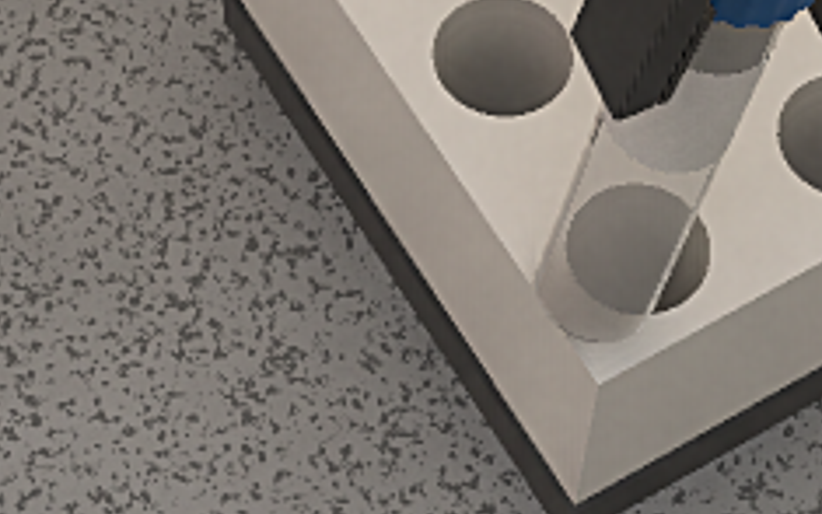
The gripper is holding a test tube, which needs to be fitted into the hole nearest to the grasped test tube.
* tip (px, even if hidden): [593, 291]
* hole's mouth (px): [638, 248]
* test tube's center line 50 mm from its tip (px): [664, 124]
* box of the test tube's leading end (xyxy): [539, 243, 647, 340]
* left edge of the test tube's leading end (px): [540, 277]
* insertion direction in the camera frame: [-0.05, 0.53, 0.84]
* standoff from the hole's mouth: 3.9 mm
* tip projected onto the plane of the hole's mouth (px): [591, 302]

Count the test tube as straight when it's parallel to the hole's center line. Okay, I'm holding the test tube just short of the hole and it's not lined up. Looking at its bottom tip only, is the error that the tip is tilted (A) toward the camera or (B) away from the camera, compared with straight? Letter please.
A

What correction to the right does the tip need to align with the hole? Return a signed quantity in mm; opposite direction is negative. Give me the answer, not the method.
5.7

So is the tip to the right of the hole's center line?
no

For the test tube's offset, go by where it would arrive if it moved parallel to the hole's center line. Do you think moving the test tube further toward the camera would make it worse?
Yes

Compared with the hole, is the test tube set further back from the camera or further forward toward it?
Further forward
